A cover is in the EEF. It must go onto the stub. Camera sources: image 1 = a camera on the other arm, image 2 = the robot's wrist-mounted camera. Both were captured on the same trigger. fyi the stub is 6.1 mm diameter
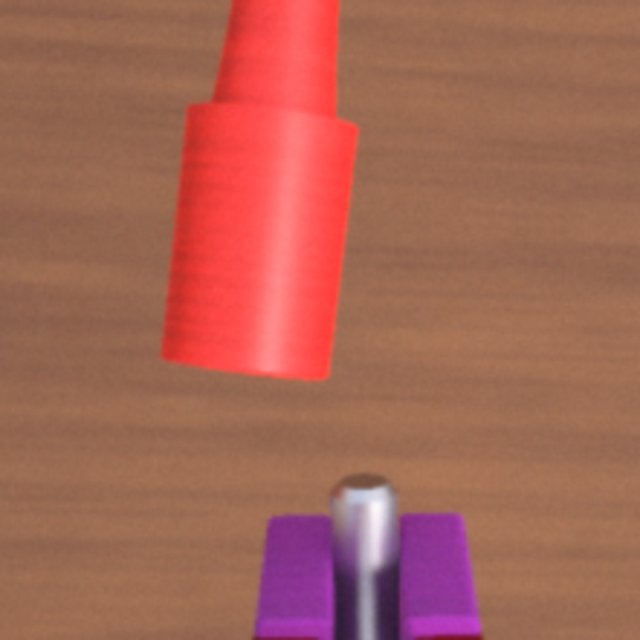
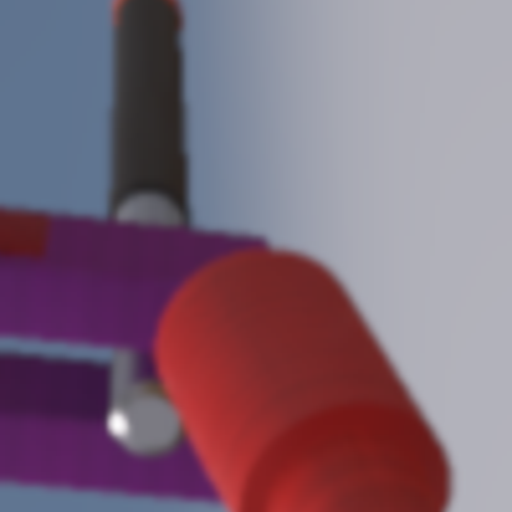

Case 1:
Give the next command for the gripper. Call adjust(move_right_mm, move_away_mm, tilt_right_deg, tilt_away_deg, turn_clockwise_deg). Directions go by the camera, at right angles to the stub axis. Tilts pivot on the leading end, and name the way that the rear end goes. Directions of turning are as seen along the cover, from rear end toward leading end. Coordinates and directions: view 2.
adjust(-8.2, 9.8, -13, -10, 0)
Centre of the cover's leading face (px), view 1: [244, 368]
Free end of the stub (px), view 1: [364, 481]
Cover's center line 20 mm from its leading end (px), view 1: [269, 147]
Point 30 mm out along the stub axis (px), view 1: [357, 141]
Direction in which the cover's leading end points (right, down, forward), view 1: [-0.12, 0.99, 0.12]
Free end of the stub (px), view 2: [151, 422]
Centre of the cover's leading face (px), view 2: [257, 339]
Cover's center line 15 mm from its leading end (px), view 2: [315, 443]
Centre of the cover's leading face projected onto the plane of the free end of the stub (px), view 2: [253, 300]
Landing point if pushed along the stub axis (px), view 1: [248, 457]

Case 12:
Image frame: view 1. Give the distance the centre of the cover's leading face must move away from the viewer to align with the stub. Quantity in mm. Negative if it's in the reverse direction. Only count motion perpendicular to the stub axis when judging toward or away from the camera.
-7.4

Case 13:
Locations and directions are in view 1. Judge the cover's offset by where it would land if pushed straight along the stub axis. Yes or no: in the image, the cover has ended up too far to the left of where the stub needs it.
Yes
